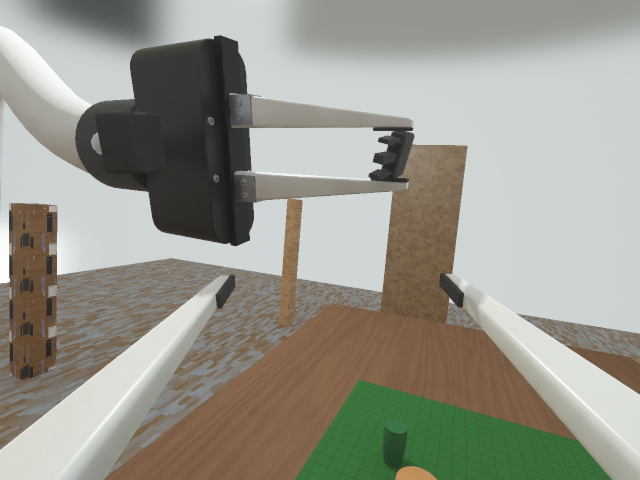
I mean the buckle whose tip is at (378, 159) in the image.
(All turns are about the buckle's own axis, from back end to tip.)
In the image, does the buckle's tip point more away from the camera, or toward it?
toward
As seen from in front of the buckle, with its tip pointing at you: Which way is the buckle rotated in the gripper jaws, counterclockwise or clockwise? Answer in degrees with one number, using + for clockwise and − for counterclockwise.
13
